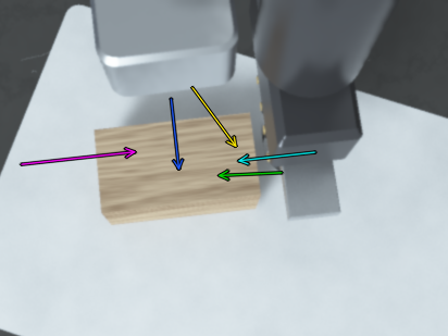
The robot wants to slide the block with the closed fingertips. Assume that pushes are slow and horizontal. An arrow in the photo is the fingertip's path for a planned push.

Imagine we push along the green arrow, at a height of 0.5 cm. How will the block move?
It slides along with almost no turn.

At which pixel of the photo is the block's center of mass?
[178, 170]

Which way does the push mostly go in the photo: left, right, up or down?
left

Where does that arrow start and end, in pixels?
From [281, 172] to [219, 175]
